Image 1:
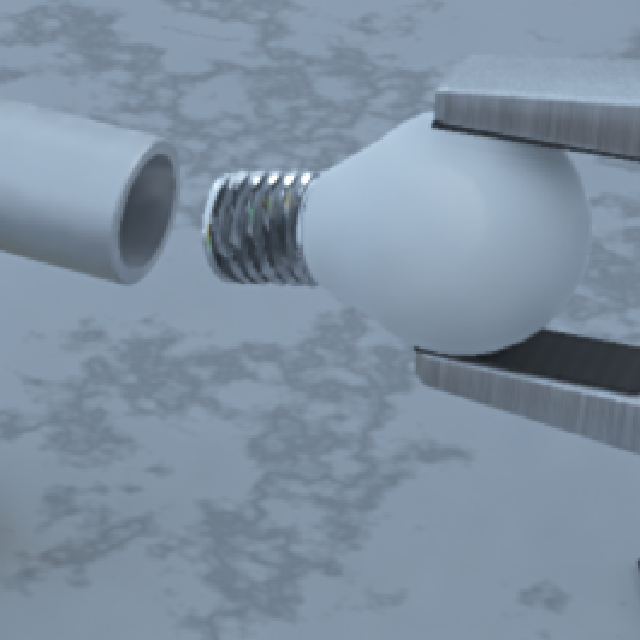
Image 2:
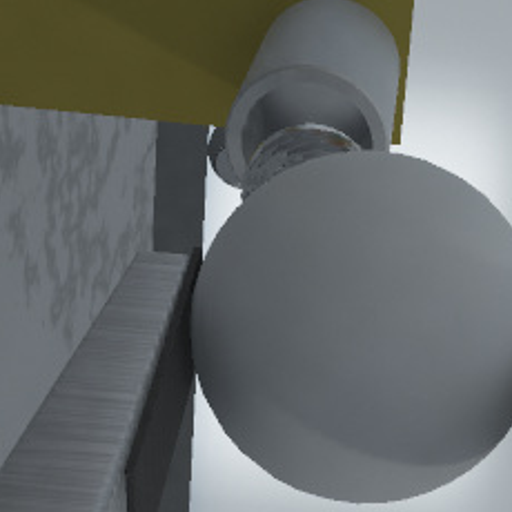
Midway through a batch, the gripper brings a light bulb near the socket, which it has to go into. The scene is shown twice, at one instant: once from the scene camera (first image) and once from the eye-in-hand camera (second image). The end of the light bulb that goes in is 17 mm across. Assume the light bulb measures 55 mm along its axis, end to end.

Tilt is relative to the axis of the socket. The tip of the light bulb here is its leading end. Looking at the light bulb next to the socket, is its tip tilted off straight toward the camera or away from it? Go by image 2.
Its tip is tilted off away from the camera.
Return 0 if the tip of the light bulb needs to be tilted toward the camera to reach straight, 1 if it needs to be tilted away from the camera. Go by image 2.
0
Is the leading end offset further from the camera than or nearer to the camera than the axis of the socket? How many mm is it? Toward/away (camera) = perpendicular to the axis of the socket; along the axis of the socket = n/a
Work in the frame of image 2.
1 mm nearer
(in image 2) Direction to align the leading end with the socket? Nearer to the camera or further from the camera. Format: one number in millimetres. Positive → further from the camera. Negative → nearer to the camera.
1
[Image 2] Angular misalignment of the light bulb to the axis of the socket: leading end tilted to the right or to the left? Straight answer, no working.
Left
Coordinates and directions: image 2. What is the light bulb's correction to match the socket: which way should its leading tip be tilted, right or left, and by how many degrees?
Right, 14.5 degrees
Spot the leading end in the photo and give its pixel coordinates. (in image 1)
(229, 227)
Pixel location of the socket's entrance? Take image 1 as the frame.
(147, 212)
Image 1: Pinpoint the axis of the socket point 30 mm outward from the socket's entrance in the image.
(332, 261)
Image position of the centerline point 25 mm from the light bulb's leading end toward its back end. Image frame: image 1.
(382, 229)
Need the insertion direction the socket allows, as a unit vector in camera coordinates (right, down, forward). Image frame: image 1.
[-0.83, -0.29, 0.48]
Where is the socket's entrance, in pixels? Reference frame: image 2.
(306, 145)
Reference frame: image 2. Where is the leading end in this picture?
(306, 184)
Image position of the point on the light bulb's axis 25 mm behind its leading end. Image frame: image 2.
(343, 270)
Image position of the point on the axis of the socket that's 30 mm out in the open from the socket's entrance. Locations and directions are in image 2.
(277, 245)
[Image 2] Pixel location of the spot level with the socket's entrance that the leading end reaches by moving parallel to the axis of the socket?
(317, 142)
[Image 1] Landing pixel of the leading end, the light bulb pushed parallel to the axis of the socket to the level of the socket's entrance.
(146, 205)
